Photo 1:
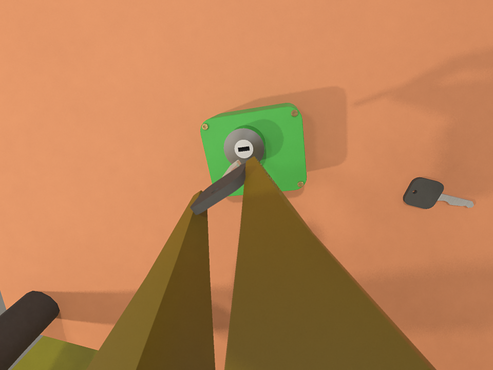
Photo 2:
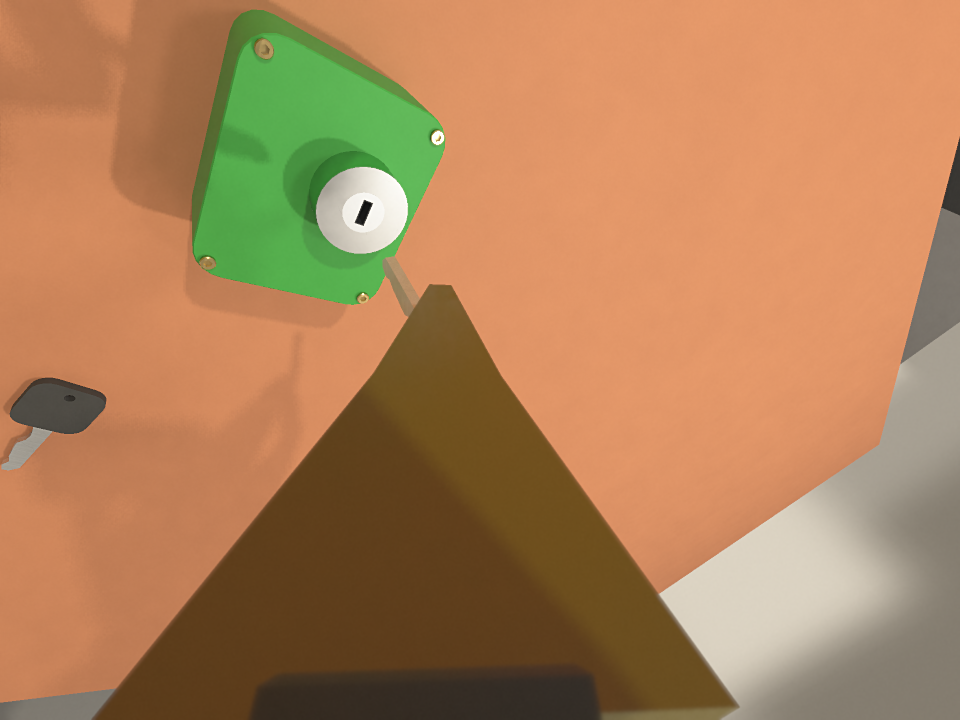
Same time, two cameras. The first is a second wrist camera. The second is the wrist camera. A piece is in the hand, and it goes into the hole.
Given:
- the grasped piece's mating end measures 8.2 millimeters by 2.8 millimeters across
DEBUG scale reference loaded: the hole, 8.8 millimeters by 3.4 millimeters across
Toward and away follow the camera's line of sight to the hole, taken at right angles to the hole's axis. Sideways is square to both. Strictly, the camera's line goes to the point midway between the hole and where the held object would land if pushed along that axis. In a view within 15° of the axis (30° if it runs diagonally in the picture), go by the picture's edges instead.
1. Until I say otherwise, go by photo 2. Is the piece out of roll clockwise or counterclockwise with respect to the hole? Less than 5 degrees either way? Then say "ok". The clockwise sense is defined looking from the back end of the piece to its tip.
counterclockwise
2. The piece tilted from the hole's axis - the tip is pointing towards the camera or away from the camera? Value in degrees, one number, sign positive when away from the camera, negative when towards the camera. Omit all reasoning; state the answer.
-4
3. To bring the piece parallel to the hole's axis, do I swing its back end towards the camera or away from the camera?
towards
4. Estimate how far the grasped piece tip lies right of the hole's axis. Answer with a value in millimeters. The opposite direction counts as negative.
-0.8
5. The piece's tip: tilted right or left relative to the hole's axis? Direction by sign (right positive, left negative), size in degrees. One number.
-1
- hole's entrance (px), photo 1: (243, 149)
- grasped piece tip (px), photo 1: (237, 162)
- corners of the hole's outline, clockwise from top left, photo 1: (237, 147), (249, 146), (249, 150), (238, 152)
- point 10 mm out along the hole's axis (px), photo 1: (241, 152)
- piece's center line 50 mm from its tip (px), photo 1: (219, 190)
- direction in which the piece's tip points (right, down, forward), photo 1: [0.12, -0.33, 0.94]
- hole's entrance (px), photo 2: (363, 213)
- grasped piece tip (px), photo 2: (387, 263)
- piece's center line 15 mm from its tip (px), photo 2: (404, 293)
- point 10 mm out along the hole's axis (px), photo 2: (371, 227)
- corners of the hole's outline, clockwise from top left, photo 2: (363, 199), (373, 203), (363, 226), (354, 222)
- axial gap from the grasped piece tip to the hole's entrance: 32.0 mm
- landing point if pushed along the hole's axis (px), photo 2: (361, 213)
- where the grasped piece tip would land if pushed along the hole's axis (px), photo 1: (244, 149)
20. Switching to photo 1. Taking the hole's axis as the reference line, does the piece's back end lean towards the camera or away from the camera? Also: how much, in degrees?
towards, 4 degrees
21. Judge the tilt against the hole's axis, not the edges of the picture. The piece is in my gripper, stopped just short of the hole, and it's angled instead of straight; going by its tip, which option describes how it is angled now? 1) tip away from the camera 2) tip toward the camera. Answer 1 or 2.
1
